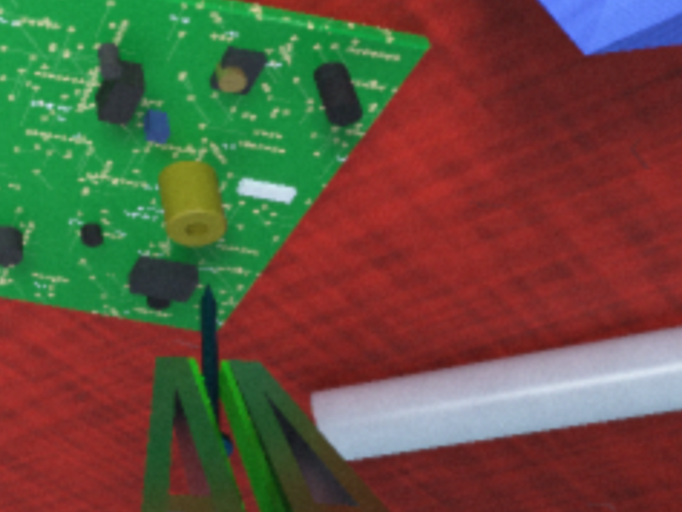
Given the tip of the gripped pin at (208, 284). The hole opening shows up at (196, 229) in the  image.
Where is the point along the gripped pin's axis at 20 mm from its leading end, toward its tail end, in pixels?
(210, 399)
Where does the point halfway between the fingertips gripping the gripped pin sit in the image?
(206, 373)
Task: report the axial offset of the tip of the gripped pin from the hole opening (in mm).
11 mm
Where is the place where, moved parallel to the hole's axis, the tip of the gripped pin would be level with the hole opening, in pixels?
(197, 226)
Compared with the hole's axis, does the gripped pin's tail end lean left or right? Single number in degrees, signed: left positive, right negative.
6.8
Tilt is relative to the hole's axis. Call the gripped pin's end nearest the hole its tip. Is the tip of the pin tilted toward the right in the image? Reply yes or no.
yes
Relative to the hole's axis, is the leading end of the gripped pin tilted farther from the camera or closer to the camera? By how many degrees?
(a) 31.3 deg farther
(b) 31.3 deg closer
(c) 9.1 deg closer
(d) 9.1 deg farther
d
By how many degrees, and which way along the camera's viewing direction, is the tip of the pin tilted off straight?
9.1° away from the camera
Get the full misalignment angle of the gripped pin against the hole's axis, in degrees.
11.4 deg
